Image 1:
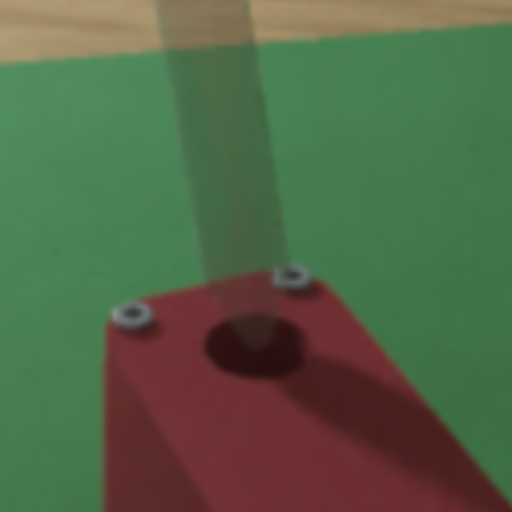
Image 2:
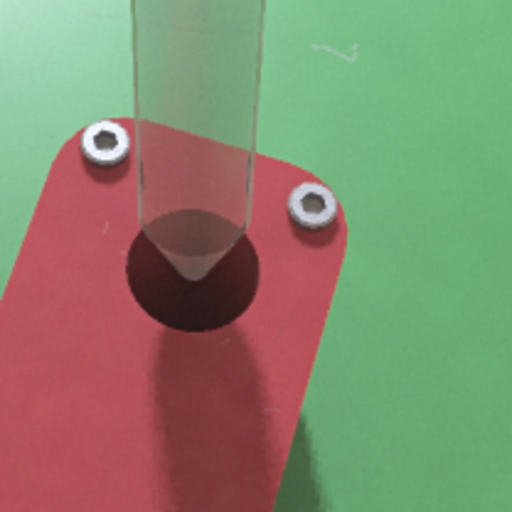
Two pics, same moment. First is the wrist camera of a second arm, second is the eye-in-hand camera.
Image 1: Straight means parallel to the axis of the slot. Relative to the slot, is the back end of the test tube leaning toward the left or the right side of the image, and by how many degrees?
Toward the left side, 11 degrees
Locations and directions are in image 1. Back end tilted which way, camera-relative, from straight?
Away from the camera.
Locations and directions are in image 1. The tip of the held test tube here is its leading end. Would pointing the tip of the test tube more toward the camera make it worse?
Yes
